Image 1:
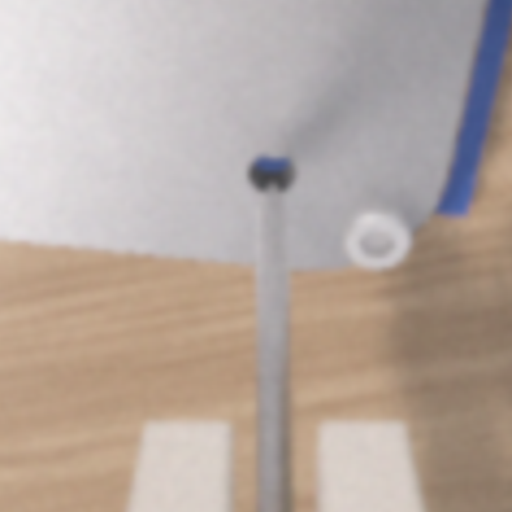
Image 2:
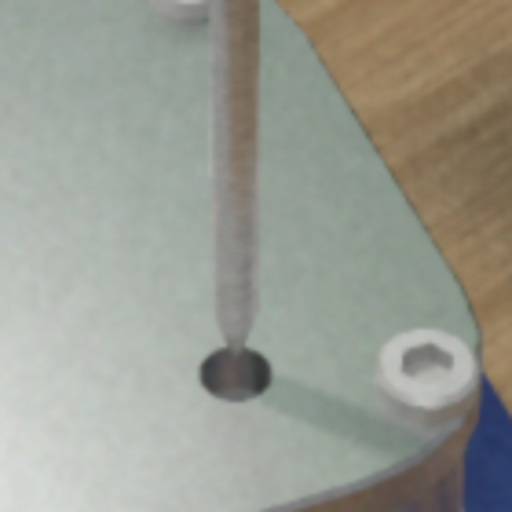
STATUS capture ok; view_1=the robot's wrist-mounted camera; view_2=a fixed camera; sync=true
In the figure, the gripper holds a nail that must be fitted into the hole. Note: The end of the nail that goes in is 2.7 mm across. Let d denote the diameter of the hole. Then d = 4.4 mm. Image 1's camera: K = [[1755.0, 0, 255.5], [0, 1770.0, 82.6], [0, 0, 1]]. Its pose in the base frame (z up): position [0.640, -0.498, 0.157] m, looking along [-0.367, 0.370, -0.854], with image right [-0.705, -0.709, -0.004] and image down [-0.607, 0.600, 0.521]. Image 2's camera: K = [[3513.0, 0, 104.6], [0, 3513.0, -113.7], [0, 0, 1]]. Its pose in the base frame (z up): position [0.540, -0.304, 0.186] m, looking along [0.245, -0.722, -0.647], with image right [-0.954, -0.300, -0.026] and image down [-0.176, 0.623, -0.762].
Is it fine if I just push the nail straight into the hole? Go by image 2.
Yes. It's lined up and straight, so push it straight in.
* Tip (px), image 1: (272,183)
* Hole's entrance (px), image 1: (272,174)
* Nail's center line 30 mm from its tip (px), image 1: (274,421)
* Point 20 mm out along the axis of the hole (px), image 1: (273,320)
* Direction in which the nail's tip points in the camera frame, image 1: [0.00, -0.52, 0.85]
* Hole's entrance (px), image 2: (235,373)
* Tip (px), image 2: (235,358)
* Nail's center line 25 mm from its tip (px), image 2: (234,44)
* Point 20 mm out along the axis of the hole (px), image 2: (235,129)
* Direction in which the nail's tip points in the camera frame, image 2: [0.03, 0.76, 0.65]
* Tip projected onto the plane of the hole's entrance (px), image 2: (235,373)
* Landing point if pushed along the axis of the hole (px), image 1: (272,174)
